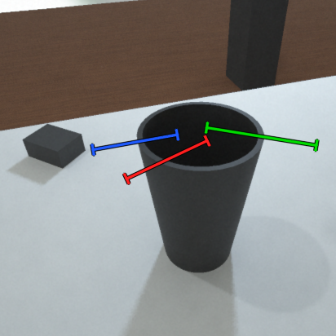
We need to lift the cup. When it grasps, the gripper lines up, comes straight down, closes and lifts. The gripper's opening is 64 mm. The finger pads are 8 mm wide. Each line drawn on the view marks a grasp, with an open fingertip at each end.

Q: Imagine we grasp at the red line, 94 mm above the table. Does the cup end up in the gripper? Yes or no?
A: Yes
